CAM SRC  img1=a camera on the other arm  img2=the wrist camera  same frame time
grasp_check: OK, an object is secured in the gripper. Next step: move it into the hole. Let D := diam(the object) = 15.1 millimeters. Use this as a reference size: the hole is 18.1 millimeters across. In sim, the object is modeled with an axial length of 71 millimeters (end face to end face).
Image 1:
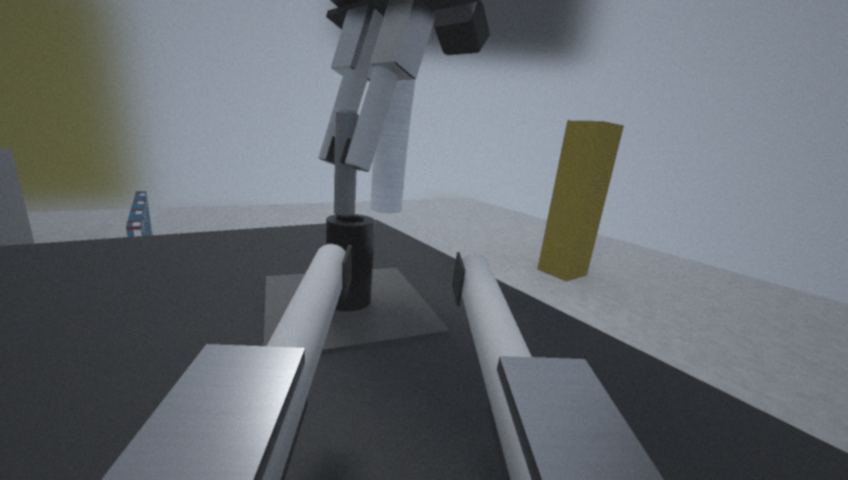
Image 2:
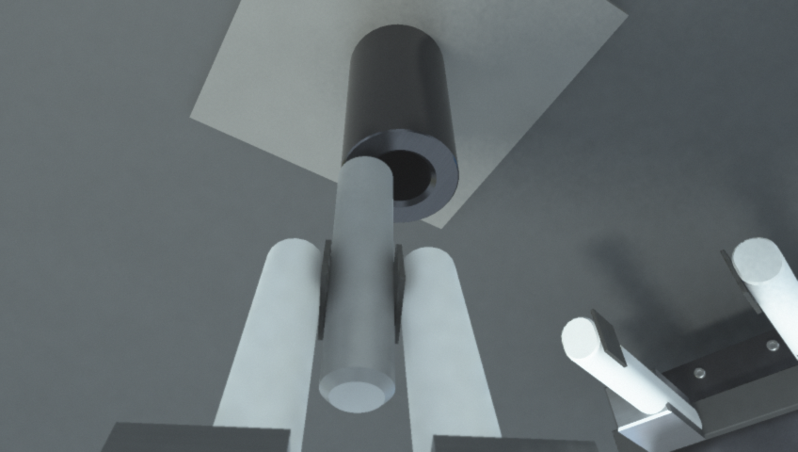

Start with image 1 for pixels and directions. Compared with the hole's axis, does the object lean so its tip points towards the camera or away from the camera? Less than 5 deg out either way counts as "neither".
neither
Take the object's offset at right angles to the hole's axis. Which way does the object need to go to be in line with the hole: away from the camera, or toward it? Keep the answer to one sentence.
It needs to go toward the camera.
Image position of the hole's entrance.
(351, 218)
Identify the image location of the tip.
(344, 215)
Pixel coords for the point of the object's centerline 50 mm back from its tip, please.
(346, 143)
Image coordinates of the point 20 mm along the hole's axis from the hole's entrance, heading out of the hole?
(352, 190)
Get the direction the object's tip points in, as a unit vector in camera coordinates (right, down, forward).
[-0.09, 0.95, 0.29]
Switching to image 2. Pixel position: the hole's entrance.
(399, 179)
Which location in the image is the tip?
(365, 174)
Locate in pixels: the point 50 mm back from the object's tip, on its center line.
(360, 313)
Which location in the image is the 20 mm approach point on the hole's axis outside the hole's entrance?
(400, 228)
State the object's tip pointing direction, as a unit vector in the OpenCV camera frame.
[-0.01, -0.68, 0.73]
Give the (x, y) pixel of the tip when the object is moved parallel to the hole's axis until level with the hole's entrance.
(365, 173)
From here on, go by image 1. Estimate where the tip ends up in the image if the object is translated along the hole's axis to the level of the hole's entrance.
(344, 215)
